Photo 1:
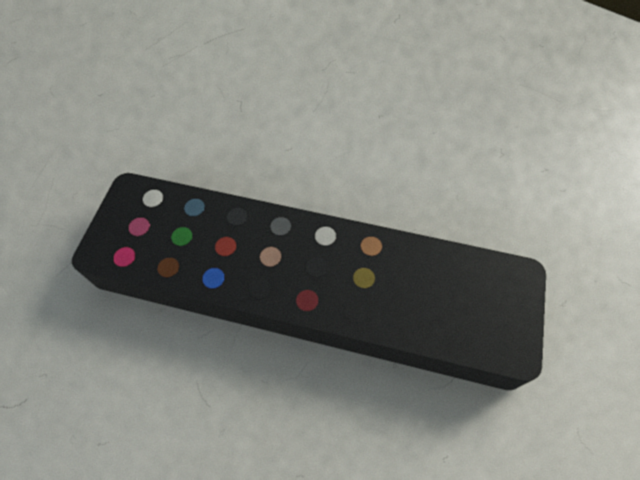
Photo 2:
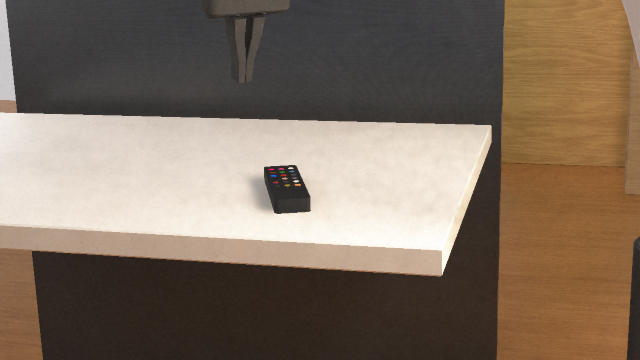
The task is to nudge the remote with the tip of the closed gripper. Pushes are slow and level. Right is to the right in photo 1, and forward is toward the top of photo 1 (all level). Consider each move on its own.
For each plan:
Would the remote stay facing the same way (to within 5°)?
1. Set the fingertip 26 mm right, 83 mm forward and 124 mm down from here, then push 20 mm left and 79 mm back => No
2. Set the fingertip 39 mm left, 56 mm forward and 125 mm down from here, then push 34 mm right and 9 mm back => Yes
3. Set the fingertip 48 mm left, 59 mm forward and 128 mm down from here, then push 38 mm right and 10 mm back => Yes
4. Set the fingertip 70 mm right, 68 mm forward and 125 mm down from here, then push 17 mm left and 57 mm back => No
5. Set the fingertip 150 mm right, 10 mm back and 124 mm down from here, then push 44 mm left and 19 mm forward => Yes
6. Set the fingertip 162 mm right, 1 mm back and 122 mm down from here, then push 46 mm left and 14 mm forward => Yes
